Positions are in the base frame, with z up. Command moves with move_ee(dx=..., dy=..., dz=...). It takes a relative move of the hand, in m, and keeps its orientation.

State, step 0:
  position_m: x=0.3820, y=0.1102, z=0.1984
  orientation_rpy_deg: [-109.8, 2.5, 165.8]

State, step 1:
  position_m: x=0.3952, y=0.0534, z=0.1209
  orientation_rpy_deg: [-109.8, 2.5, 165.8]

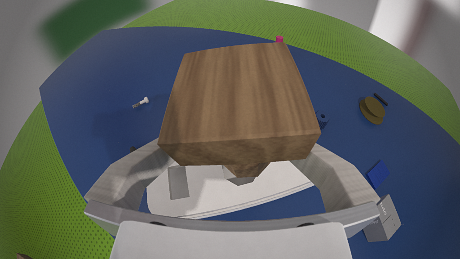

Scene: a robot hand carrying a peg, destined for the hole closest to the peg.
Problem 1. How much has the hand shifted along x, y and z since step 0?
x=0.0132, y=-0.0568, z=-0.0775
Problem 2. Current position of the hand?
x=0.3952, y=0.0534, z=0.1209
